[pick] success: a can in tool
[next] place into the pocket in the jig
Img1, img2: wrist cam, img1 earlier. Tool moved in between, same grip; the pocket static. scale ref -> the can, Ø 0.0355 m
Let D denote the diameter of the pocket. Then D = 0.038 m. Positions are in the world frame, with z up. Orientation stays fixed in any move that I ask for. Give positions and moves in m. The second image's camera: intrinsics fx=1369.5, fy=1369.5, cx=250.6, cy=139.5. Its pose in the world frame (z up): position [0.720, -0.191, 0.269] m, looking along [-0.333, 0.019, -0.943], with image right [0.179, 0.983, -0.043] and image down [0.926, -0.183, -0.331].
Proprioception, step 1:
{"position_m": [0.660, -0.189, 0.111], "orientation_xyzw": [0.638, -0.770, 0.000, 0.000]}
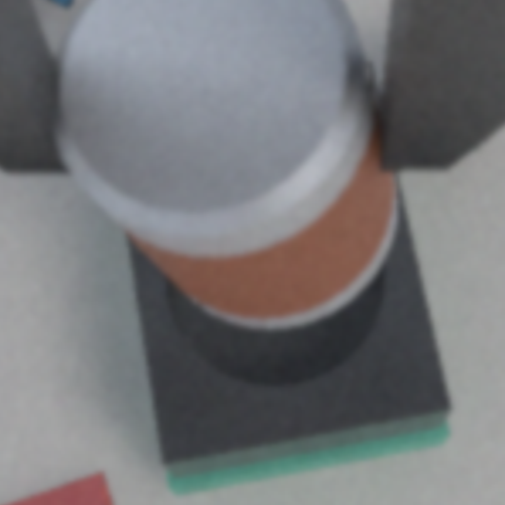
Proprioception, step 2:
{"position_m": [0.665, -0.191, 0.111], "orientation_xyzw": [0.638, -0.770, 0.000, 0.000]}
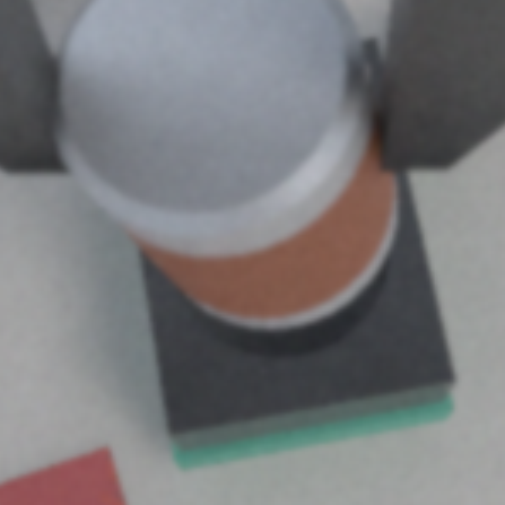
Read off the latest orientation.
[0.638, -0.770, 0.000, 0.000]
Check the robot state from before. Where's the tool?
[0.665, -0.191, 0.111]
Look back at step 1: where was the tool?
[0.660, -0.189, 0.111]
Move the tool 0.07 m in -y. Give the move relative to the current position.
[0.000, -0.070, 0.000]
